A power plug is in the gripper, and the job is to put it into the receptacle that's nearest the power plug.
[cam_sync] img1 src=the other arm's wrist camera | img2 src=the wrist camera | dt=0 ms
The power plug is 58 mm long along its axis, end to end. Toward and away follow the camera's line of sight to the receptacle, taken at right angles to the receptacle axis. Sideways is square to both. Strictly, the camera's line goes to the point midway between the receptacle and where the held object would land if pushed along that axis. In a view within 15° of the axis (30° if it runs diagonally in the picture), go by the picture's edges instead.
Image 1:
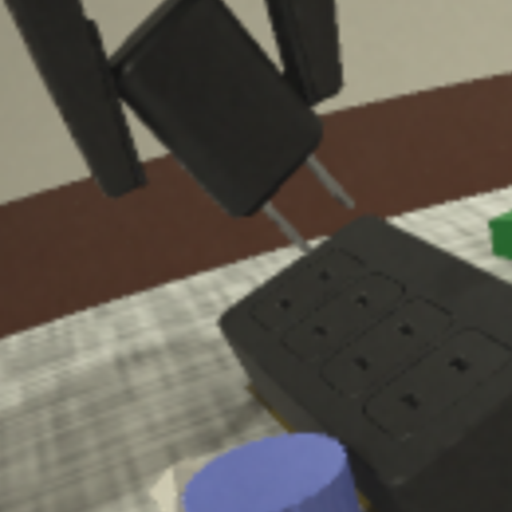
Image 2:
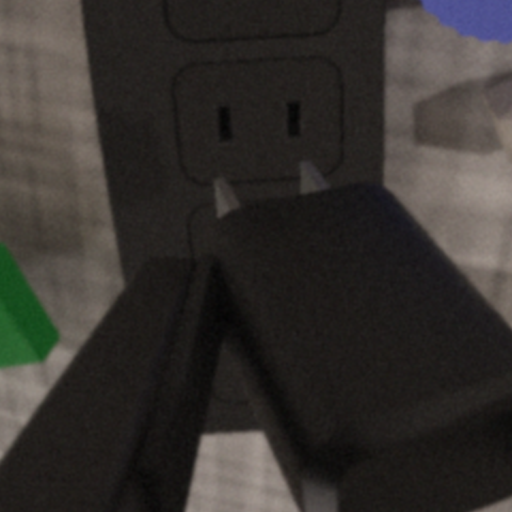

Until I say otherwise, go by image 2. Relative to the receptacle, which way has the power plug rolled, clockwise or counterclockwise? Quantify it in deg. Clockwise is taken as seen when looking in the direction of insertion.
0 degrees
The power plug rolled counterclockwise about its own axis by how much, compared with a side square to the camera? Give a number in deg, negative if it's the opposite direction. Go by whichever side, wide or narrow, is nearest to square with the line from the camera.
-23
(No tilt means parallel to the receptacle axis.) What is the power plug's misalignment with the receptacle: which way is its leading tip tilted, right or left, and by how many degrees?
Left, 14 degrees
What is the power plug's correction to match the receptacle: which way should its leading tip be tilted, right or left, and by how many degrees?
Right, 14 degrees
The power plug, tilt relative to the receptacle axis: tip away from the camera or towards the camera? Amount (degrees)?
0 degrees
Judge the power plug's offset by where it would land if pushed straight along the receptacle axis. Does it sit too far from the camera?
No.
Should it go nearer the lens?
No
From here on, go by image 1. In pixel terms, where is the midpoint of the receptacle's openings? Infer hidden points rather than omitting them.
(384, 345)
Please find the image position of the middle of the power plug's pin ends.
(328, 227)
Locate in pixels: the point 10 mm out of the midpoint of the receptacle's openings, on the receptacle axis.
(365, 308)
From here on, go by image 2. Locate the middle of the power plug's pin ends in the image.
(263, 187)
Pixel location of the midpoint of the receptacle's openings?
(259, 122)
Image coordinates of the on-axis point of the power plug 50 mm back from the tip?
(411, 423)
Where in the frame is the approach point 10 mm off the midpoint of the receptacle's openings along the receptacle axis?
(260, 147)
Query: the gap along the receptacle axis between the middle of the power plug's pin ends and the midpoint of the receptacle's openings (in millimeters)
32.2 mm
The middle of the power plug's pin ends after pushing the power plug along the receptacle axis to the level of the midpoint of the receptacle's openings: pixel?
(257, 98)
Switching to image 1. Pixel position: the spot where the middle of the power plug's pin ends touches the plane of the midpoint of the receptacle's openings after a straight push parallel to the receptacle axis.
(392, 350)
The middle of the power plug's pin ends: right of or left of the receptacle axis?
Right
